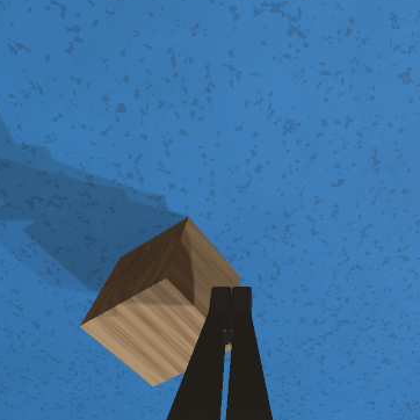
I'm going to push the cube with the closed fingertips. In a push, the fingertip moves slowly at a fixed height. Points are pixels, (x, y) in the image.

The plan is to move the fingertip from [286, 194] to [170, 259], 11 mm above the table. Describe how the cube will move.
It slides, and turns counterclockwise by about 30° (seen from above).
